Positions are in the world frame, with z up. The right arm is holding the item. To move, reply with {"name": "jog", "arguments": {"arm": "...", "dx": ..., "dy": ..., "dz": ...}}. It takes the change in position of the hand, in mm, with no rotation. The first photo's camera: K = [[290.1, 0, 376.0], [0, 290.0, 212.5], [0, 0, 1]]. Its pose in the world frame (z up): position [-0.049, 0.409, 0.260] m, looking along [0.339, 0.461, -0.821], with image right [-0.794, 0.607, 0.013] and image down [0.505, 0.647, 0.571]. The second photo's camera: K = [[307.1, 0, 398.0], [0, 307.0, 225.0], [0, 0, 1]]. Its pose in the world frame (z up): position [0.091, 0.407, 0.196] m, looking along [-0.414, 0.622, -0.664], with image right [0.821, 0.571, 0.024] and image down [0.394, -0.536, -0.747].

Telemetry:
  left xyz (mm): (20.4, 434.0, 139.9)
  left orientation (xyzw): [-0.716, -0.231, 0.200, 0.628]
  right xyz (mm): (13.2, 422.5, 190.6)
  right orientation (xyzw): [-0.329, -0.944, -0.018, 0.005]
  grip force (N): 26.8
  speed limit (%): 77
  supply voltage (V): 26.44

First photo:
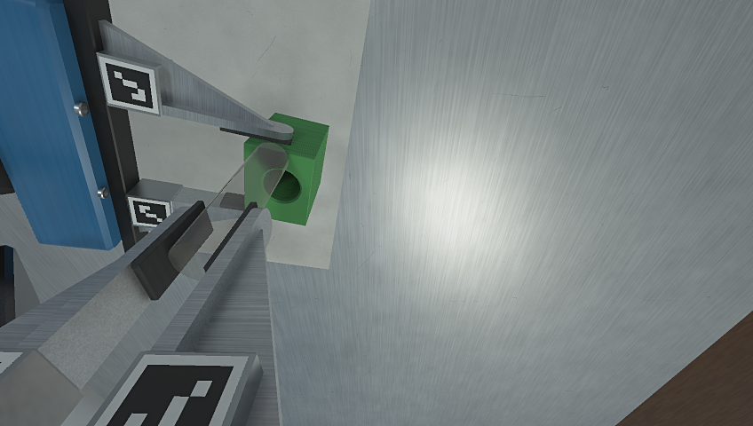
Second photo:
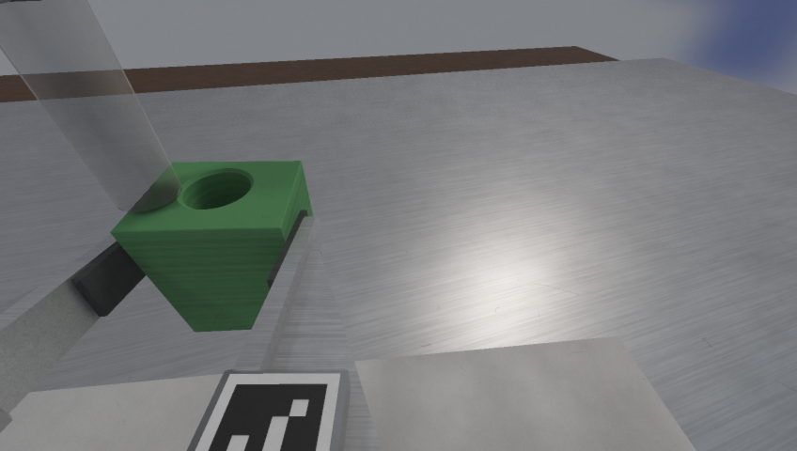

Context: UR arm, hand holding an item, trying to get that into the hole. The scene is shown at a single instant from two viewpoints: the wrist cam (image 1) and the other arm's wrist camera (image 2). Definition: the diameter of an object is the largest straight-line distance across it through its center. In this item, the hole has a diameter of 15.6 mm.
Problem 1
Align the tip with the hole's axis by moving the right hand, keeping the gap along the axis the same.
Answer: {"name": "jog", "arguments": {"arm": "right", "dx": 7.8, "dy": 11.3, "dz": 0.0}}
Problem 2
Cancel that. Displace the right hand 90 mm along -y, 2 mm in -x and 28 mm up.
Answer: {"name": "jog", "arguments": {"arm": "right", "dx": -2.0, "dy": -90.0, "dz": 28.0}}
